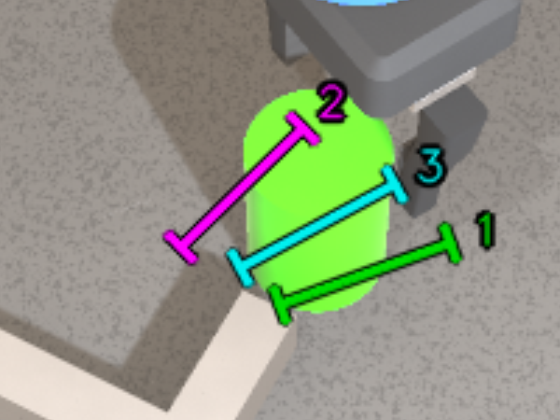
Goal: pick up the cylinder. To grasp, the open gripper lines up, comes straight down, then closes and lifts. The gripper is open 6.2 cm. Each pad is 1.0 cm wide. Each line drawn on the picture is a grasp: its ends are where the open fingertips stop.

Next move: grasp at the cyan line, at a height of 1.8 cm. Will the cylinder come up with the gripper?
Yes.
